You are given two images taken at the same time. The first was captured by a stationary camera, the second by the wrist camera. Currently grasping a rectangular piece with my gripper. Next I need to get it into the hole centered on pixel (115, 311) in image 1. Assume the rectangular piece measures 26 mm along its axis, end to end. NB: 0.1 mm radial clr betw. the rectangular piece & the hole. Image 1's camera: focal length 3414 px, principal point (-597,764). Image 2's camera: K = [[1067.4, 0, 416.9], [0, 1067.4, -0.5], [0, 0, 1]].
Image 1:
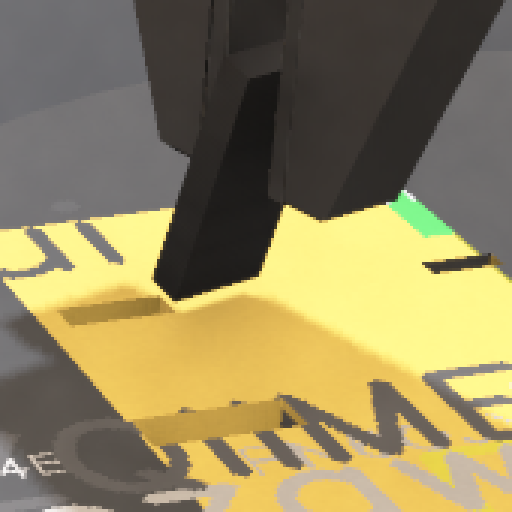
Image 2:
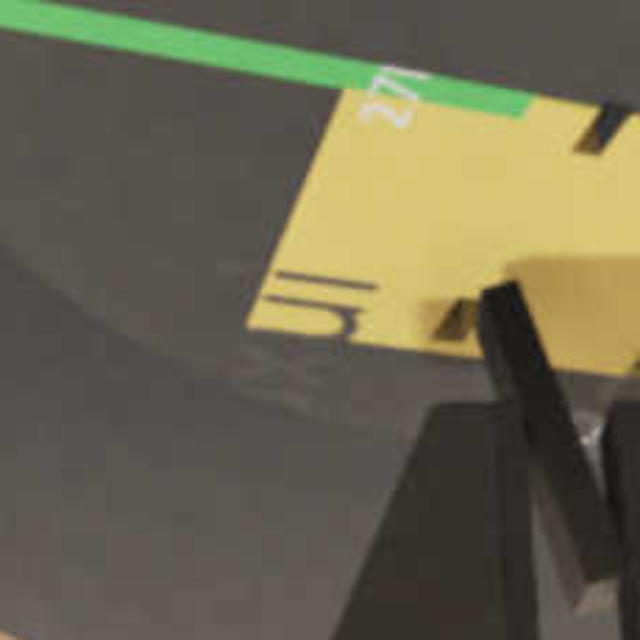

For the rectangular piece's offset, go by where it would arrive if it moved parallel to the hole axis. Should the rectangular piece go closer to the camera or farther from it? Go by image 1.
Closer
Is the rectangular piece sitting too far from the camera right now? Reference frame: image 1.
Yes
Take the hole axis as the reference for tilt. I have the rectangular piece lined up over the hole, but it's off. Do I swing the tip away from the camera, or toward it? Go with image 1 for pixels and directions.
Toward the camera.
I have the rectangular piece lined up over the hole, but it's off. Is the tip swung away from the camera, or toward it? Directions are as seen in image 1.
Away from the camera.
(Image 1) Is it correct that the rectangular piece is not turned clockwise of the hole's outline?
Yes
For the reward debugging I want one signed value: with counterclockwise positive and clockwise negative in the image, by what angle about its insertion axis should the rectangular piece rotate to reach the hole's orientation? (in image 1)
-16.8°
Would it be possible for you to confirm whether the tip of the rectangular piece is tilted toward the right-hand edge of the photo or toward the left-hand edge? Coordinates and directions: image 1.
It is tilted toward the left-hand edge.
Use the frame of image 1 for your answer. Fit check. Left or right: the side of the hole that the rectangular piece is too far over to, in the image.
Right
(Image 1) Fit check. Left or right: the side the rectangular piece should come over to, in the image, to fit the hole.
Left
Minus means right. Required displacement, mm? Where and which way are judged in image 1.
8 mm
